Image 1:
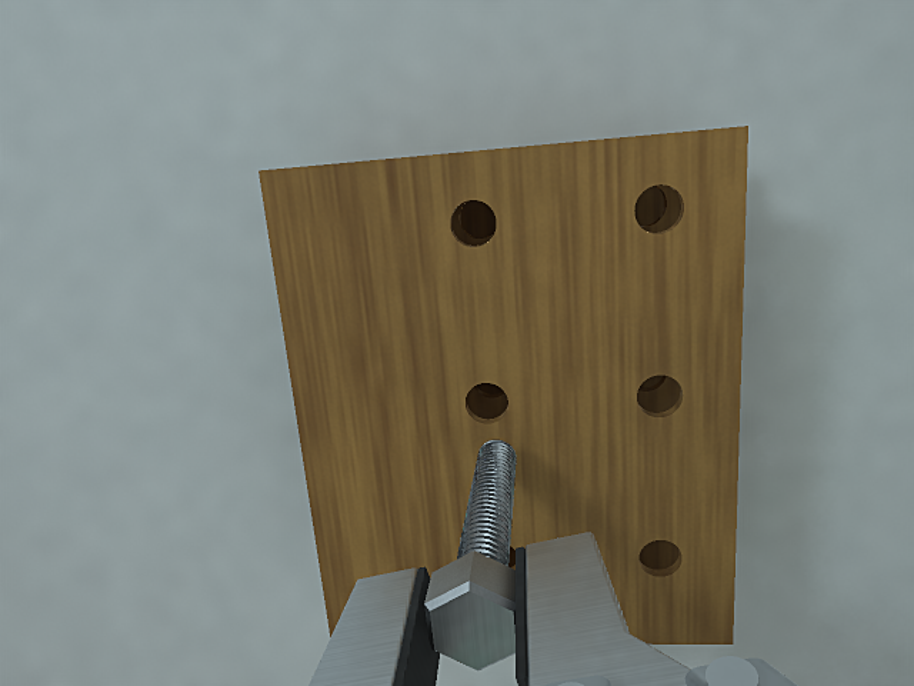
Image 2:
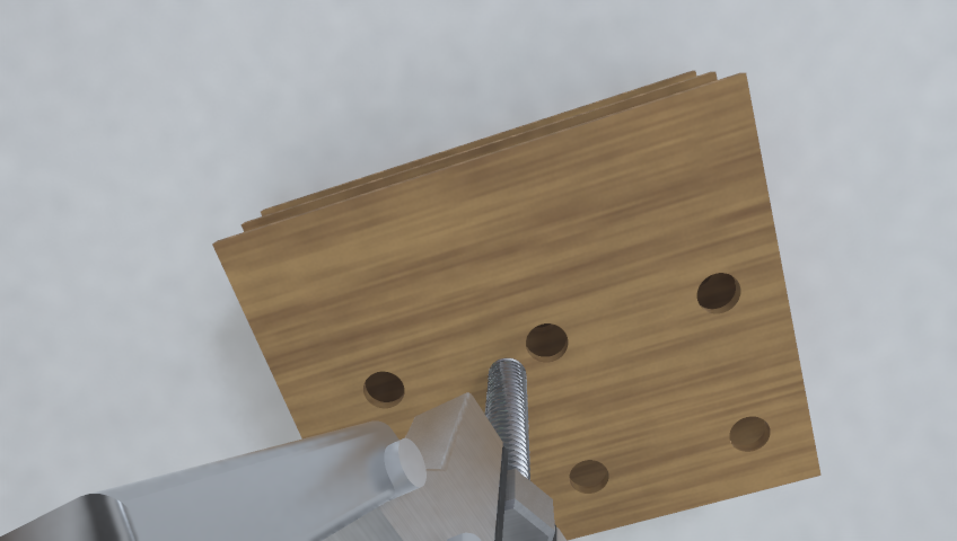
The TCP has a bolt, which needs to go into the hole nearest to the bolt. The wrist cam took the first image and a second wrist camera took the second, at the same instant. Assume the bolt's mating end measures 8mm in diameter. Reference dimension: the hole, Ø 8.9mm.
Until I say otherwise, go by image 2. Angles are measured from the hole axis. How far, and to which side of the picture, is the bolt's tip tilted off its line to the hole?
3° to the right
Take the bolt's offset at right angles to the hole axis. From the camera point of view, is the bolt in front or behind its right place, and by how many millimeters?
Behind, 3.2 mm
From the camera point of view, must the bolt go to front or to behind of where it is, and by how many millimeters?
To front, 3.2 mm
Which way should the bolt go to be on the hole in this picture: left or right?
right
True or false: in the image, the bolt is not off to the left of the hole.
False
